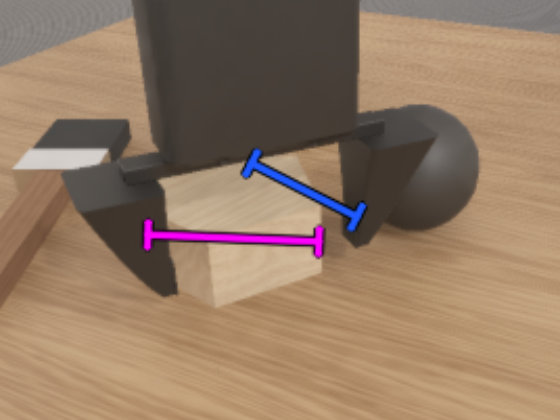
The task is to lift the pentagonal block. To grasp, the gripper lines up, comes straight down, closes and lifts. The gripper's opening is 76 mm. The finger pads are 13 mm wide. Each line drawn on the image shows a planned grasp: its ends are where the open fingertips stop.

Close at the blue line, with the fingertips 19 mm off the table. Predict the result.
It slips out as the fingers close.
